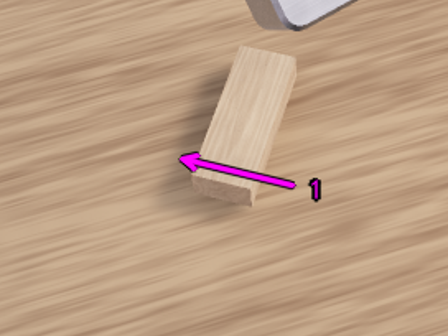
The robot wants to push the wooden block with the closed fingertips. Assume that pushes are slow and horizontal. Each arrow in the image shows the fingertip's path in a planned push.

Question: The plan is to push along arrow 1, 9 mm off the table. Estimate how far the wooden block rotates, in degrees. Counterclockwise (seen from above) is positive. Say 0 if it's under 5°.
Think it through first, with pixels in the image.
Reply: The push goes from (292, 185) to (182, 159).
In the image, it goes mostly left.
The center of mass is at (246, 123).
The push's line passes below the center of mass.
Pushing left, below the center of mass, turns it clockwise.
Answer: -50
